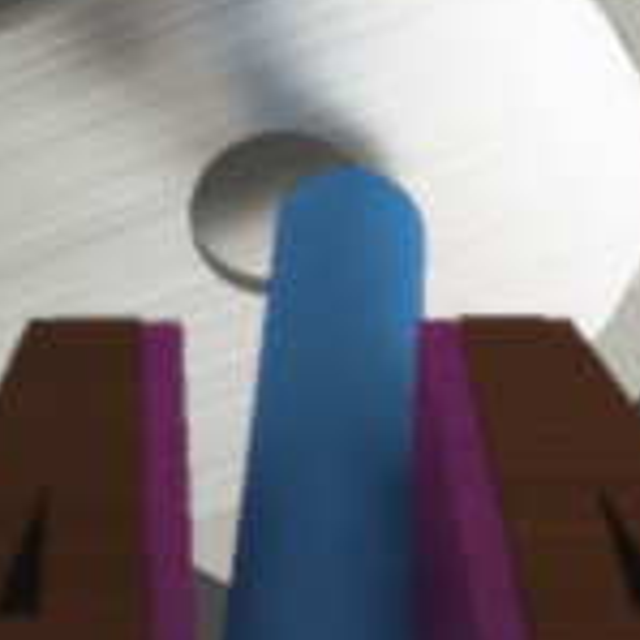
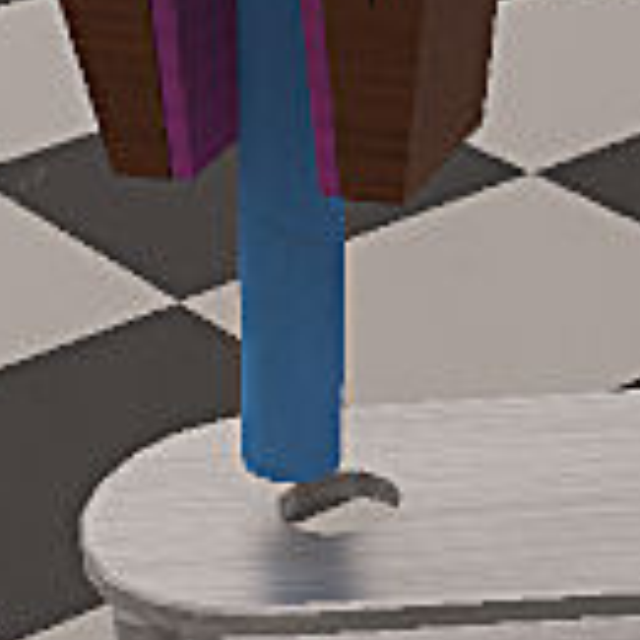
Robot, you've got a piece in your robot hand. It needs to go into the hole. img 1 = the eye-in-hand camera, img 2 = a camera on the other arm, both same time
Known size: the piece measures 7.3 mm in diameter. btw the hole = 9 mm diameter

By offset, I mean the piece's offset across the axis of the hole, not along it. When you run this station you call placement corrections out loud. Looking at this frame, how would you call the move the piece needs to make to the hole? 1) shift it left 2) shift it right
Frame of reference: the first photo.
1

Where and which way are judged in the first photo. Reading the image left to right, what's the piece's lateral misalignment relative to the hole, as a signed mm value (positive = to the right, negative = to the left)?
+3.2 mm

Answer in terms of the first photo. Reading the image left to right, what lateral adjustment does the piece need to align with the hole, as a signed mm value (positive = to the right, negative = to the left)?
-3.2 mm

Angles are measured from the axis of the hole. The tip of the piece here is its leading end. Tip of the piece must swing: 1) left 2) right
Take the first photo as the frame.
1

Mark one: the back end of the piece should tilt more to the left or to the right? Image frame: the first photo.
right
